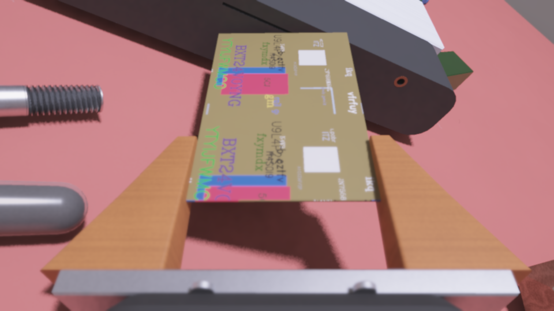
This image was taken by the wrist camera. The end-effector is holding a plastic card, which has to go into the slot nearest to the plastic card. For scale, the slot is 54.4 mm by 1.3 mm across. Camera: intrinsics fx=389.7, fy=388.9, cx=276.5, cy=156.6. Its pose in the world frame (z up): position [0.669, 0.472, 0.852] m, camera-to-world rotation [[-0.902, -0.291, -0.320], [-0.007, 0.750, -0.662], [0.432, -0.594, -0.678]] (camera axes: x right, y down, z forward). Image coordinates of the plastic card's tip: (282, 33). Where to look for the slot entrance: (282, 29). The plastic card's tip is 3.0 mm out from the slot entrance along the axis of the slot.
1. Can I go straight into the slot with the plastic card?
Not yet. Twist the plastic card 26.4° clockwise, as seen from its tail end. Then guide it straight in.
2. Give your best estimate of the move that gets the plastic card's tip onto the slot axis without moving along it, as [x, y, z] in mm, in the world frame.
[0.0, 0.0, 0.1]
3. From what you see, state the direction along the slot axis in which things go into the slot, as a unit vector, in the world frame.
[0.00, -1.00, 0.00]
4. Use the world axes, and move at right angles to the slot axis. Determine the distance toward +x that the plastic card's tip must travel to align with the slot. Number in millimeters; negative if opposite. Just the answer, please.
0.0
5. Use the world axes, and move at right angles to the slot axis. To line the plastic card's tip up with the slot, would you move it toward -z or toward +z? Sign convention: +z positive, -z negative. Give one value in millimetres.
0.1
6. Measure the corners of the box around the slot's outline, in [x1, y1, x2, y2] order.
[224, 2, 335, 53]
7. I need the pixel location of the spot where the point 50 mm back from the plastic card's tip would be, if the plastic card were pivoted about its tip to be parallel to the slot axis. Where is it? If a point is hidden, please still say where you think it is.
(283, 113)
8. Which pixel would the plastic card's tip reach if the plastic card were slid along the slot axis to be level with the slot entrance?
(282, 30)
